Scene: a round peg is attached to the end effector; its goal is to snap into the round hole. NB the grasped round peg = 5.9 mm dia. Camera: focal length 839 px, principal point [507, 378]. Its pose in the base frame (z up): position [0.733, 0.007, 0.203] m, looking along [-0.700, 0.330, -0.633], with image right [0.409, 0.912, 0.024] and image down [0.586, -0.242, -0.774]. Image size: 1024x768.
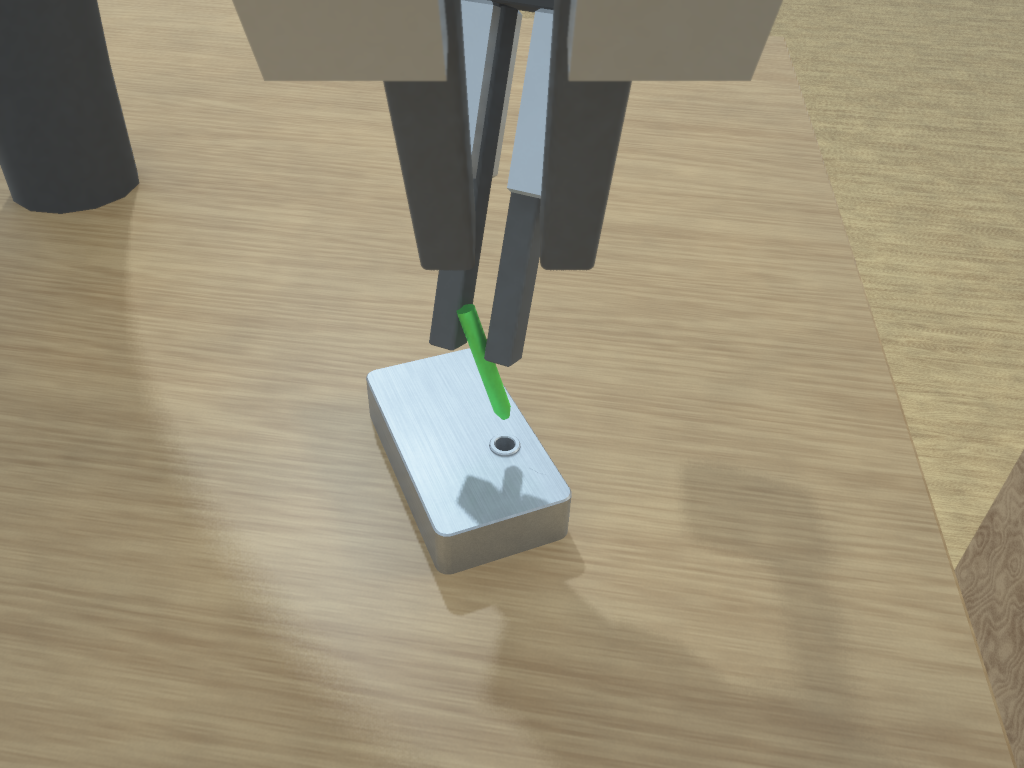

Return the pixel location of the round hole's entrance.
[504, 443]
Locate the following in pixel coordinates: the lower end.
[505, 417]
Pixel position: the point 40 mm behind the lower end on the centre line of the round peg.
[467, 312]
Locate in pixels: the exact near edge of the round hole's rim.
[504, 450]
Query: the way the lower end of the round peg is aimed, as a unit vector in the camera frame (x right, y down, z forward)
[0.29, 0.82, 0.50]
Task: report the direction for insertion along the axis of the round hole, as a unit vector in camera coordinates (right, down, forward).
[-0.02, 0.77, 0.63]
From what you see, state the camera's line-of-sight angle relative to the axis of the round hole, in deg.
46°
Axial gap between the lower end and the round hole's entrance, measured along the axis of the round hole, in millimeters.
12.2 mm
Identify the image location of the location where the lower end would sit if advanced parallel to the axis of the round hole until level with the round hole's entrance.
[504, 444]
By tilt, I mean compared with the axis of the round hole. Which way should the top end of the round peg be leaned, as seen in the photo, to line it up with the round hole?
Right
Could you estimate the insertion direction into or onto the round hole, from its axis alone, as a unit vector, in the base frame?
[0.00, 0.00, -1.00]
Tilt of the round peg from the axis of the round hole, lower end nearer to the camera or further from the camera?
Nearer
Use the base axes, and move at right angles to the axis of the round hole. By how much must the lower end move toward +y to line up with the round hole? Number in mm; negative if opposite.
0.3
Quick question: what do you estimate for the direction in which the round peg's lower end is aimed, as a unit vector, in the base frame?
[0.25, 0.23, -0.94]
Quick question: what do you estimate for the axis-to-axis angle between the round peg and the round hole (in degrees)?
20°
